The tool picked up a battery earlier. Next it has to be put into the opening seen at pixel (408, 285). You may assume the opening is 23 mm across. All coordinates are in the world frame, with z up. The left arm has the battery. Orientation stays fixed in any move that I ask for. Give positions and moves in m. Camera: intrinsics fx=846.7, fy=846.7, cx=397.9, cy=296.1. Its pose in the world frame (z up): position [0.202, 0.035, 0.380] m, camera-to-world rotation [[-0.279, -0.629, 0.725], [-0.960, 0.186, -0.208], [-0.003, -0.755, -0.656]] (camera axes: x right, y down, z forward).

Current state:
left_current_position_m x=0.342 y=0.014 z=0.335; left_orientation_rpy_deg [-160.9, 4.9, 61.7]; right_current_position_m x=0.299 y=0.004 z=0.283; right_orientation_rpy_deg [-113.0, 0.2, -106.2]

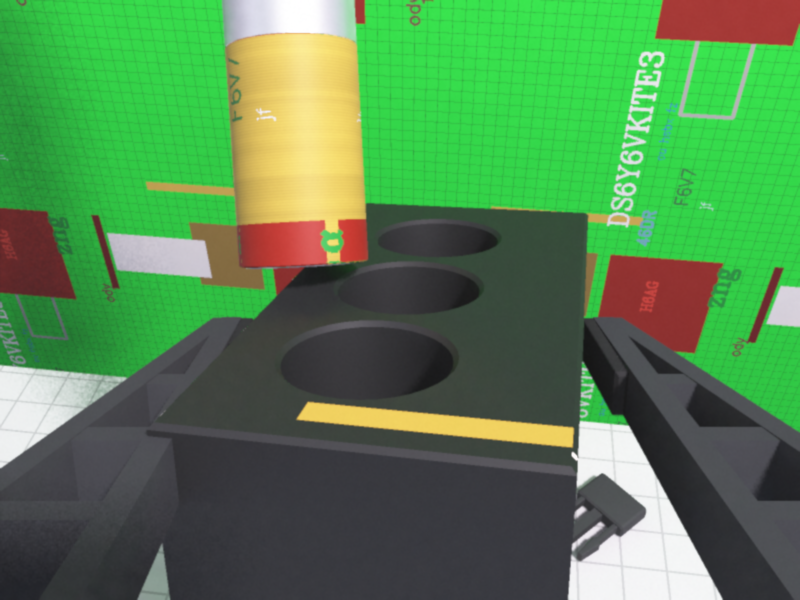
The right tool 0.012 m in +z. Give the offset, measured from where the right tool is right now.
x=0.000 y=0.000 z=0.012
